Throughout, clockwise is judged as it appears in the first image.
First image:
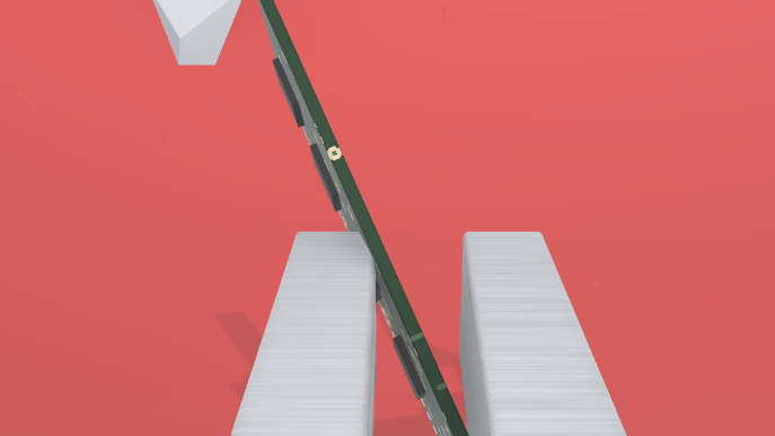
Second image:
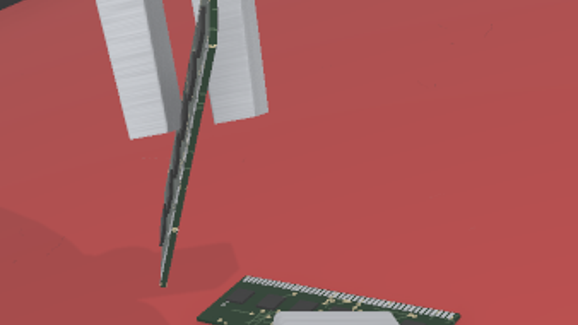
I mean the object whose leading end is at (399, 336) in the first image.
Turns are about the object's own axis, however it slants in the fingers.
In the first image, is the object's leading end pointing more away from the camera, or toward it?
away

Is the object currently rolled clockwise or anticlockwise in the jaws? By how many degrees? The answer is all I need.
24 degrees anticlockwise
